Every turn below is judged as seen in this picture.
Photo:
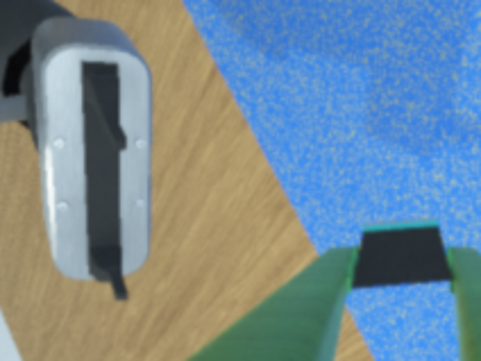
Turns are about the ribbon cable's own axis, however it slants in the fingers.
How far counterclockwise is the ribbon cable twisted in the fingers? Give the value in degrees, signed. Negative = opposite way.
4.2

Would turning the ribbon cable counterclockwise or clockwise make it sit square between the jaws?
clockwise
